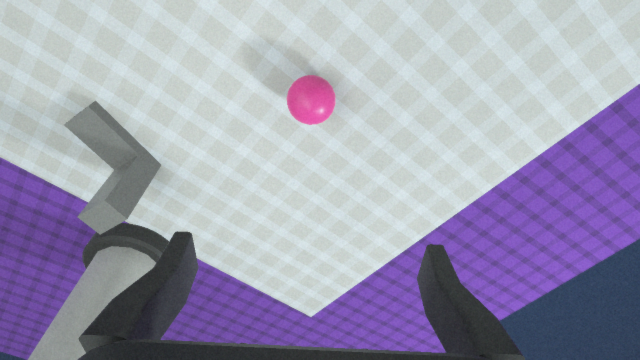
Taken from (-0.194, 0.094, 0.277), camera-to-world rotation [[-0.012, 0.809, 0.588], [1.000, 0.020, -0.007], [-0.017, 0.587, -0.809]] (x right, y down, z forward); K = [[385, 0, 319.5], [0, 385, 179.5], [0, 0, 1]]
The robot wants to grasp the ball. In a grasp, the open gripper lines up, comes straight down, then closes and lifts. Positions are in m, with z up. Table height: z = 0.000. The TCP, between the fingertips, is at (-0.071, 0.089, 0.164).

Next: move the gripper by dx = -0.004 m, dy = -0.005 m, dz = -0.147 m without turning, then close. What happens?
It's held firmly, and lifts cleanly.

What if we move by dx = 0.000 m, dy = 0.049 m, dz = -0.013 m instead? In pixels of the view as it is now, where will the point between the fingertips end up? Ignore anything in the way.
(417, 237)

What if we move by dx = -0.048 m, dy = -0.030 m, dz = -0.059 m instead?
(250, 93)

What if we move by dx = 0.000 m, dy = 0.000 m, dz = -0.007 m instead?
(309, 244)

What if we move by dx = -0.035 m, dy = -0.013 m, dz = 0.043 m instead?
(254, 285)
